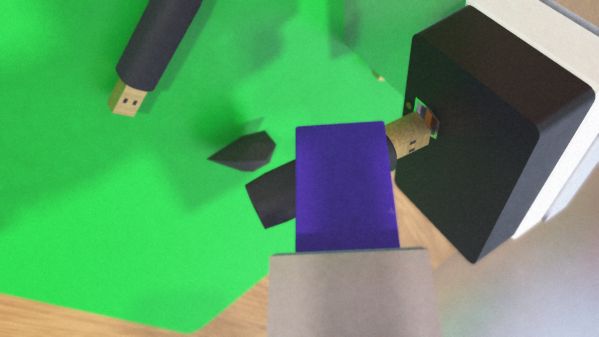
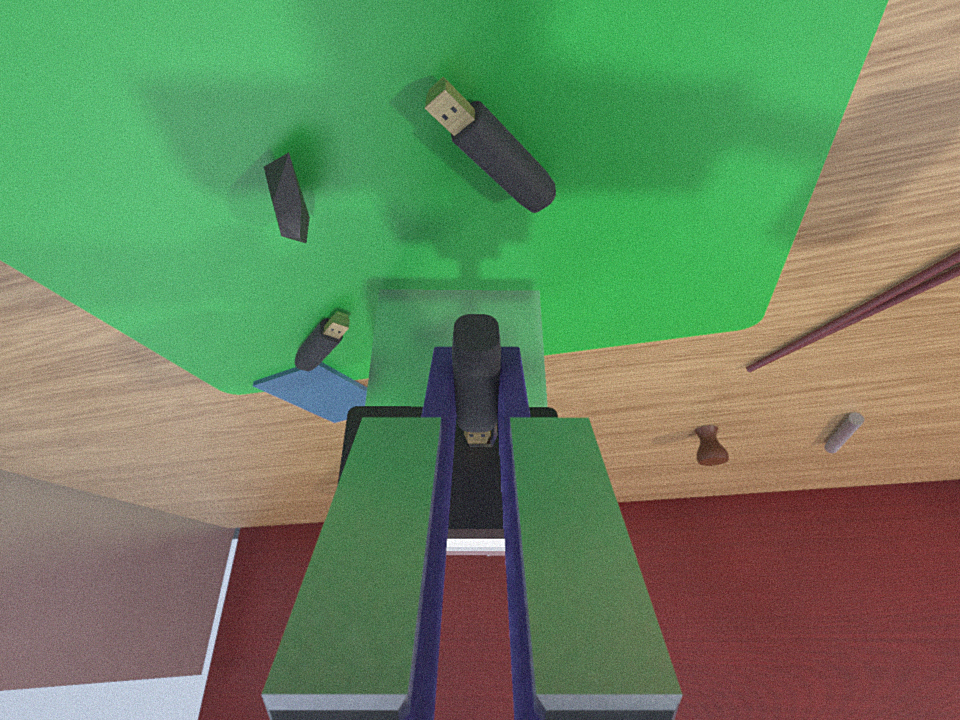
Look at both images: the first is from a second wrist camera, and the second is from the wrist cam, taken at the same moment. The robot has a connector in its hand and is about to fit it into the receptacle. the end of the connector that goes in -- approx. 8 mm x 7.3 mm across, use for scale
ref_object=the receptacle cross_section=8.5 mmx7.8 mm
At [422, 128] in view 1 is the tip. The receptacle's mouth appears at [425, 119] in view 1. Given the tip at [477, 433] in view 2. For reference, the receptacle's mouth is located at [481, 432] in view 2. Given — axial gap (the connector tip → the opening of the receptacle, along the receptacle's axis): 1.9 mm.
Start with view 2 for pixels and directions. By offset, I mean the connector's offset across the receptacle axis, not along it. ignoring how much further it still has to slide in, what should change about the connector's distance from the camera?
make it farther
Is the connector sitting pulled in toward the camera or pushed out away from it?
Pulled in toward the camera, 1.1 mm.
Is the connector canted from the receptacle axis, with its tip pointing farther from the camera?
No
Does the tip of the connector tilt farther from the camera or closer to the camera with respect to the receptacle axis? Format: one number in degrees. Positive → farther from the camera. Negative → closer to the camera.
-8
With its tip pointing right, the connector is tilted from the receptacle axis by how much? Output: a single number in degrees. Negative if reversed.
1
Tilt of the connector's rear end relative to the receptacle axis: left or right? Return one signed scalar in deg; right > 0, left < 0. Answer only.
-1
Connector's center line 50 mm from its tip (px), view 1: [256, 206]
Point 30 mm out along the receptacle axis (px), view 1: [336, 174]
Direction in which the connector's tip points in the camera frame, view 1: [0.89, -0.41, 0.17]
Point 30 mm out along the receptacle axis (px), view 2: [482, 392]
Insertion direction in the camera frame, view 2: [-0.01, 0.48, 0.88]
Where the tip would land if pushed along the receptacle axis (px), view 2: [477, 435]
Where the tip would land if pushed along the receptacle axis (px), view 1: [427, 125]
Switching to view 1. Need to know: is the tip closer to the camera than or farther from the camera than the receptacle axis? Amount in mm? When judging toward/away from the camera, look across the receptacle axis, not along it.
Farther, 0.6 mm
